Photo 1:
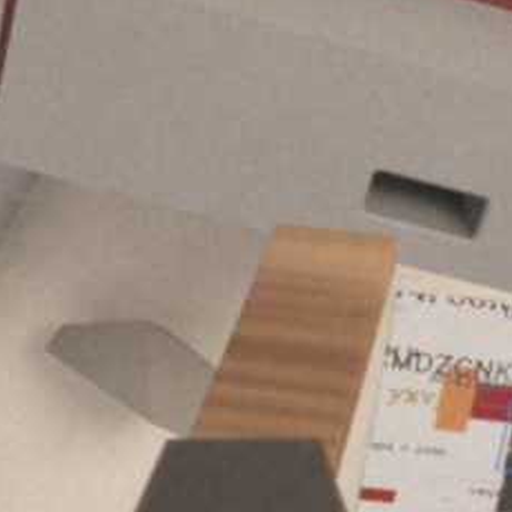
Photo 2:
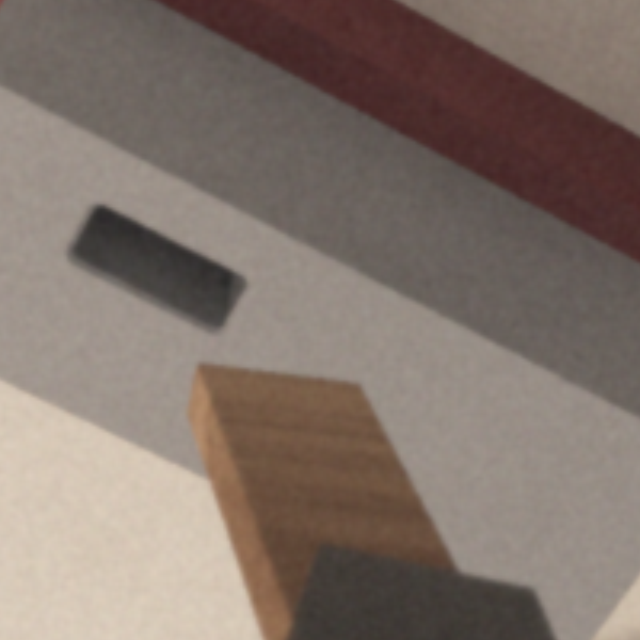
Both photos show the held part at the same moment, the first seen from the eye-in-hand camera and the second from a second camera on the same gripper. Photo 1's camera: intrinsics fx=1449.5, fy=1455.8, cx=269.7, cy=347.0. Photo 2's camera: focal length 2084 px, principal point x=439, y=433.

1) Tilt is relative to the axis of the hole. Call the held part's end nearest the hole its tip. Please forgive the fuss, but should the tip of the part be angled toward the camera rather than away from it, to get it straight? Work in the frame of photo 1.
No
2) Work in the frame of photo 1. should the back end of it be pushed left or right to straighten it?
right
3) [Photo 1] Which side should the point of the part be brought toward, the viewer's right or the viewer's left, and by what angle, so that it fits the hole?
The viewer's left, 14°
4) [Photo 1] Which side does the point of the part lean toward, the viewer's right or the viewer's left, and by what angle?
The viewer's right, 14°
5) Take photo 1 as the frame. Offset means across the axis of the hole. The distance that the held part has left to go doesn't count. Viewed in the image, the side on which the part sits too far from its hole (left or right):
Left
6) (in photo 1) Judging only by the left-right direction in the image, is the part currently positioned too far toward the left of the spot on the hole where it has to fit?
Yes
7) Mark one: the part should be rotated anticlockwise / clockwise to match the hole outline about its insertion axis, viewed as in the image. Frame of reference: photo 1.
clockwise
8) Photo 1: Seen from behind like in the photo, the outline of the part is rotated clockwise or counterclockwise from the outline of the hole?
counterclockwise
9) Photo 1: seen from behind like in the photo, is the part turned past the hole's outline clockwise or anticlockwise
anticlockwise
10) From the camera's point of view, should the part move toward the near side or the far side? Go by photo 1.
Toward the far side.
